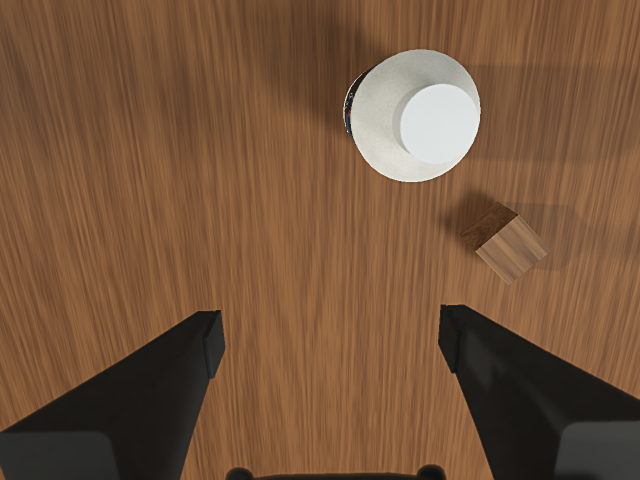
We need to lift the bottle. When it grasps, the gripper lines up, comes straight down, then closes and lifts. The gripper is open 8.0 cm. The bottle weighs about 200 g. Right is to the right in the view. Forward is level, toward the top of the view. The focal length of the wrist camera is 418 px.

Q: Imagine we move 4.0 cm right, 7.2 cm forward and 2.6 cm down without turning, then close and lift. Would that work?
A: Yes

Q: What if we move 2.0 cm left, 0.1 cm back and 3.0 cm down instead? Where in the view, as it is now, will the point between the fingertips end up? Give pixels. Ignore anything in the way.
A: (283, 292)

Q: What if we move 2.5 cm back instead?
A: (330, 381)

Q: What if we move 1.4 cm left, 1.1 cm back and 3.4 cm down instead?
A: (298, 307)

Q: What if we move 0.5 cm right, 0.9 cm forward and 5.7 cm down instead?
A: (338, 250)
